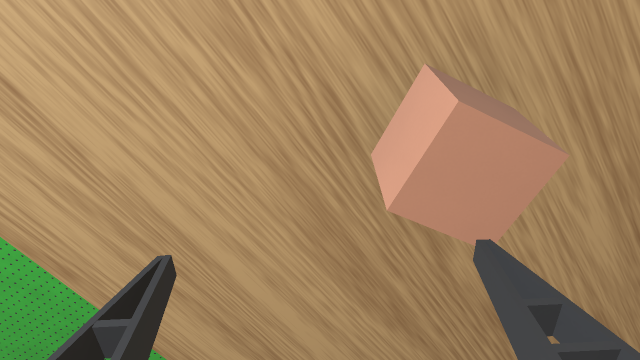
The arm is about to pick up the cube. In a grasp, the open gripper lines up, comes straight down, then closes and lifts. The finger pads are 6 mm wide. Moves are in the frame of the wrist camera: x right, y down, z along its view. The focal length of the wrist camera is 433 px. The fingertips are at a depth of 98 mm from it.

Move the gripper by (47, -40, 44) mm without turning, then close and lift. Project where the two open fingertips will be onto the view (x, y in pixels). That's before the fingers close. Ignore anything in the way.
(362, 117) and (569, 107)

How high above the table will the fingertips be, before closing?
32 mm

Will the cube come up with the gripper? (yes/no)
no

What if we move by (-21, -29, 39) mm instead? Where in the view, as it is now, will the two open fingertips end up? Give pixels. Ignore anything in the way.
(148, 149) and (362, 138)
